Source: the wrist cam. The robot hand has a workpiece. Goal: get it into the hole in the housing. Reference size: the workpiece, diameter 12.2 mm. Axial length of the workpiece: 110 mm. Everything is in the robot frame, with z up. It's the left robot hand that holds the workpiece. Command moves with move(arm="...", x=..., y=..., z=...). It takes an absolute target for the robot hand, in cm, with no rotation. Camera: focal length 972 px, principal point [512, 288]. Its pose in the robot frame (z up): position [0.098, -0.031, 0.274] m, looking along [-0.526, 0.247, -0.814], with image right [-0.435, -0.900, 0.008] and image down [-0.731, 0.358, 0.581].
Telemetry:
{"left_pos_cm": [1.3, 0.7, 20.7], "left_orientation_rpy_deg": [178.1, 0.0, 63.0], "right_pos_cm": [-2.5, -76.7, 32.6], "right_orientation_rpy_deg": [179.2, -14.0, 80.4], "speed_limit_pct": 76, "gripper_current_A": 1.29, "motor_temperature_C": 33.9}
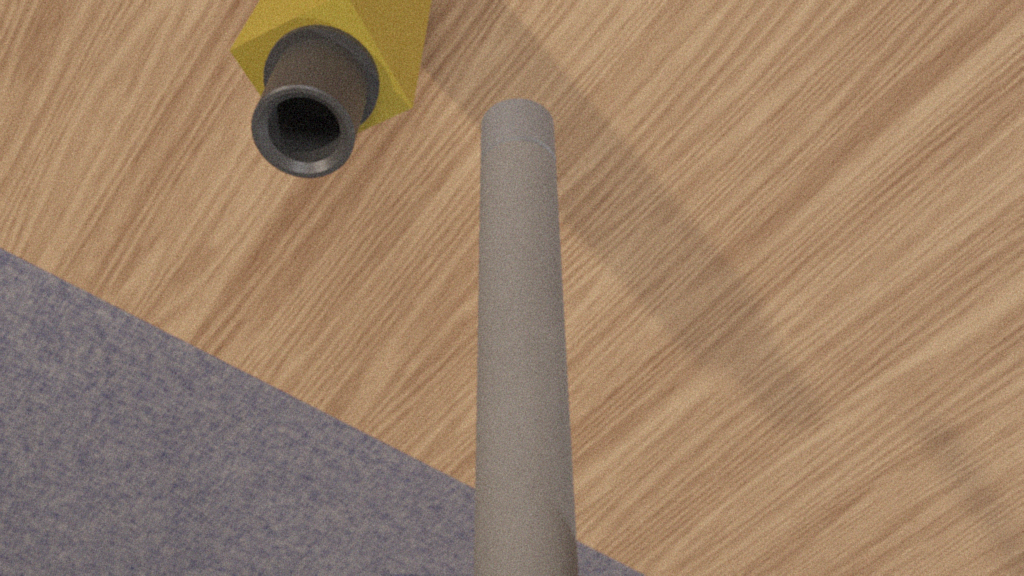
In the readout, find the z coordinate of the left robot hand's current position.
20.7 cm
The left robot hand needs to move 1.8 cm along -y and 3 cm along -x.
move(arm="left", x=-1.7, y=-1.1, z=20.7)
